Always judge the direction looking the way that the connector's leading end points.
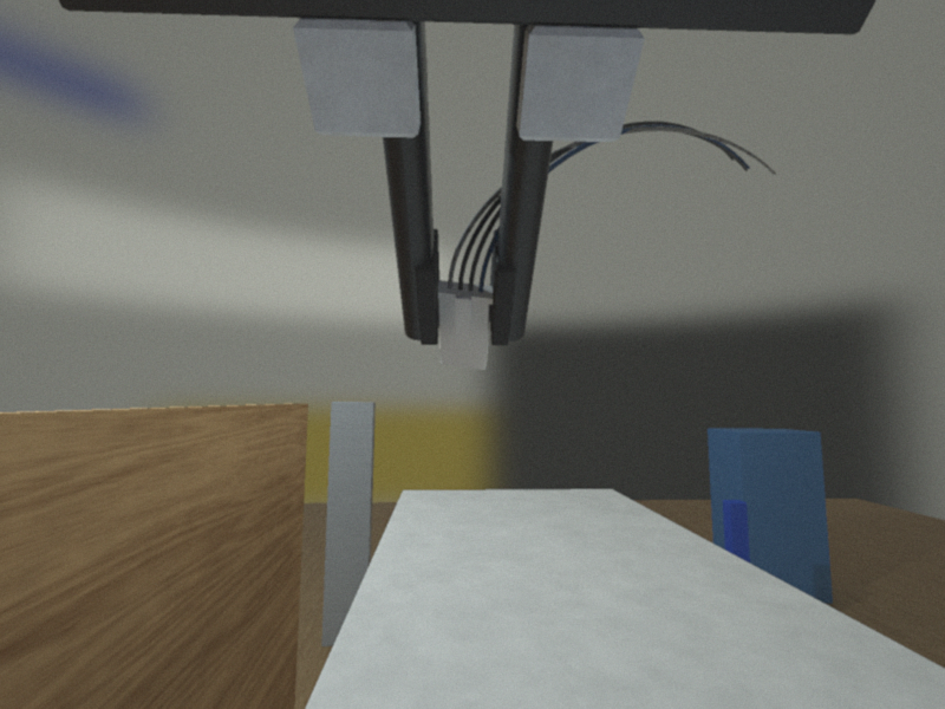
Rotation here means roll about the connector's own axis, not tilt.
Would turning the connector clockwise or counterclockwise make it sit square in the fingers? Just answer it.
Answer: counterclockwise
